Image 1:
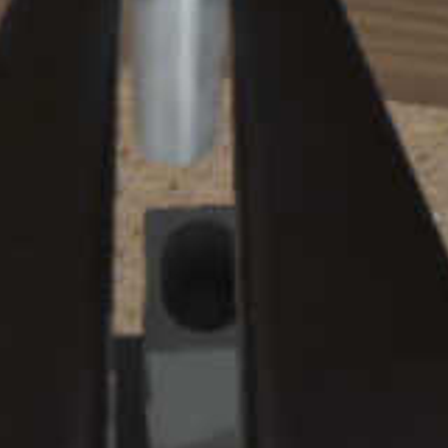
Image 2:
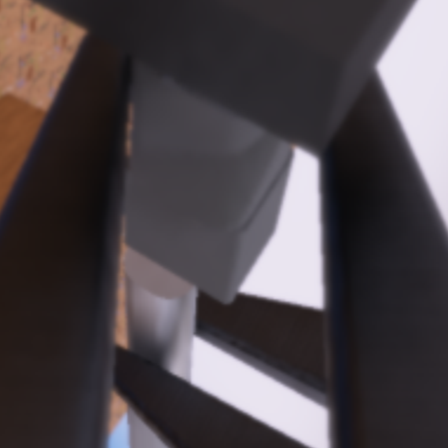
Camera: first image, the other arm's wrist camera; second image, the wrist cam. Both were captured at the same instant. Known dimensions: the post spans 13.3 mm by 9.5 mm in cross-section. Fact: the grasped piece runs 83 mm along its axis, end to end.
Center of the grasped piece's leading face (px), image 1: [203, 274]
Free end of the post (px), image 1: [175, 109]
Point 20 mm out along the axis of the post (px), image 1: [175, 184]
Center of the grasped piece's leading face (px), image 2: [200, 235]
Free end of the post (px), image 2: [160, 266]
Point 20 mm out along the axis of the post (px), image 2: [160, 211]
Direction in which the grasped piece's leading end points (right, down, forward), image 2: [-0.08, 0.56, 0.82]
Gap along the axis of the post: 26.7 mm
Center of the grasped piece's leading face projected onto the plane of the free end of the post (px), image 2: [195, 307]
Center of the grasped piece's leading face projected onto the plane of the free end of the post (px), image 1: [207, 184]
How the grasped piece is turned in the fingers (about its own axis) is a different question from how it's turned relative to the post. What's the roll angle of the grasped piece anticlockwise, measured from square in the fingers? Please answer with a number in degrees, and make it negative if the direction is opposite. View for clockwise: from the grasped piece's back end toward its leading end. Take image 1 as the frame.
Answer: -30
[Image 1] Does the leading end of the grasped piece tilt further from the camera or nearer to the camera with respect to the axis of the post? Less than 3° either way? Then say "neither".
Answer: neither
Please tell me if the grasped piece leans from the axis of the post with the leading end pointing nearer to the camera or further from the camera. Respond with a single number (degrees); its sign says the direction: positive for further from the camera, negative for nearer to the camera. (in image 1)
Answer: 2
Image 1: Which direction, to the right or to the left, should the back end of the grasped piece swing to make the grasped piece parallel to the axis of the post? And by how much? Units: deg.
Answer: Left, 1°
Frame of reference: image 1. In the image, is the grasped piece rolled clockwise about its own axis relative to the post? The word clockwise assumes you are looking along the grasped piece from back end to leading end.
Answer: No
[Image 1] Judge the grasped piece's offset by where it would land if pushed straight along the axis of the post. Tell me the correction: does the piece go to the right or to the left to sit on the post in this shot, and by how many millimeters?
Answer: To the left, 3.7 millimeters
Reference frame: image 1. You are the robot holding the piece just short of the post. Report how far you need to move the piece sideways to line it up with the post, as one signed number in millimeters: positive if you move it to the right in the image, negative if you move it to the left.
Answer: -3.7 mm
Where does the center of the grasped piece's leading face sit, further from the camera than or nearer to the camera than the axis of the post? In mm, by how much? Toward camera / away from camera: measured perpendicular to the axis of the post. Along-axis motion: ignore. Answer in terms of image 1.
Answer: Nearer, 8.7 mm
